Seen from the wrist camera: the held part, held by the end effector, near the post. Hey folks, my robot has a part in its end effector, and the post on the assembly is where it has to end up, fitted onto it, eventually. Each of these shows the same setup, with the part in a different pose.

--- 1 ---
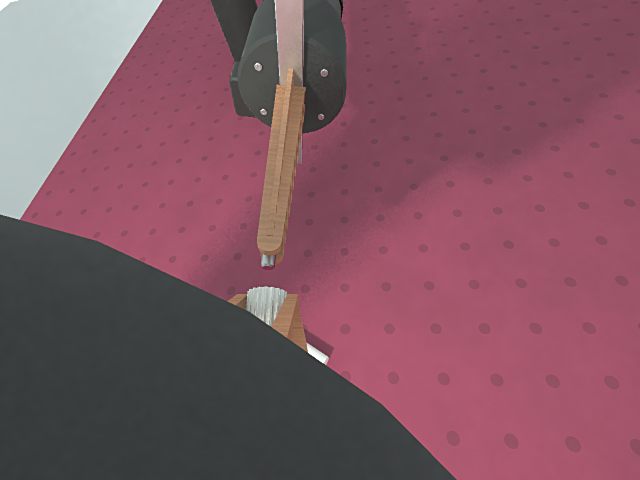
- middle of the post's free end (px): [267, 268]
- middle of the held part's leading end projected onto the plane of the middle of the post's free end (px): [271, 269]

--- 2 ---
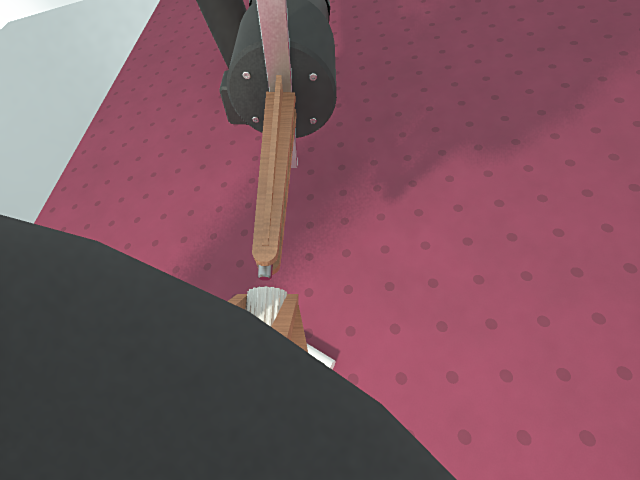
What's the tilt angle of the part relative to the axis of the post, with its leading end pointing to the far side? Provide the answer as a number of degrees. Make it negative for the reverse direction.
0.0
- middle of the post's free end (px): [264, 278]
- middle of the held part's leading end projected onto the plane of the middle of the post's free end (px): [269, 277]

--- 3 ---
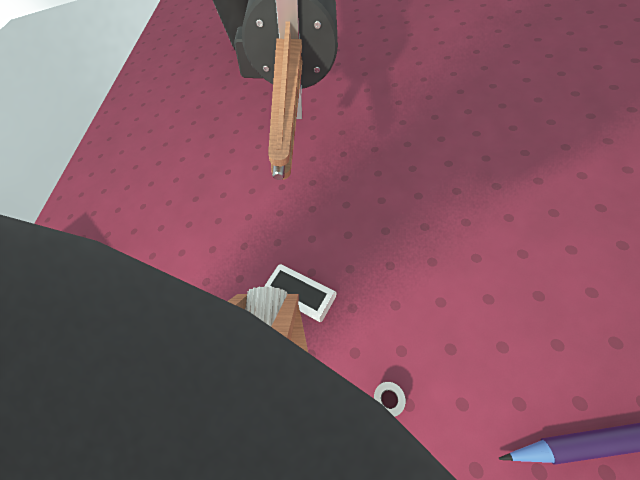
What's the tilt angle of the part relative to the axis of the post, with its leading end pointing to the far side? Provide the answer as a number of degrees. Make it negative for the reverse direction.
0.0
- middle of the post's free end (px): [278, 177]
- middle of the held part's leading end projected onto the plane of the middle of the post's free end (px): [278, 177]

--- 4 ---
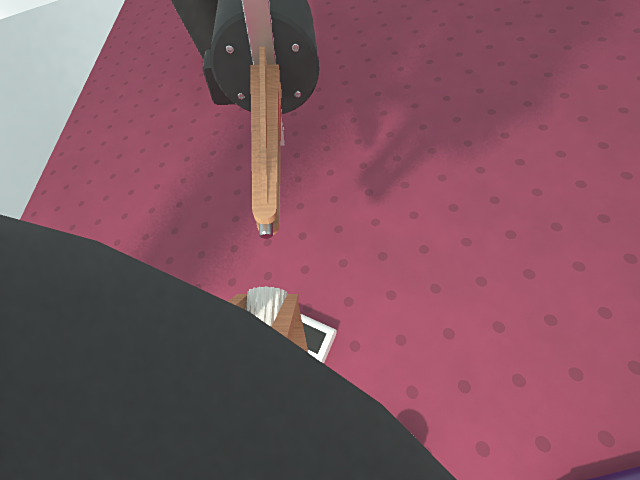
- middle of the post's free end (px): [266, 236]
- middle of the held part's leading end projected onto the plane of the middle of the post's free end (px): [267, 240]
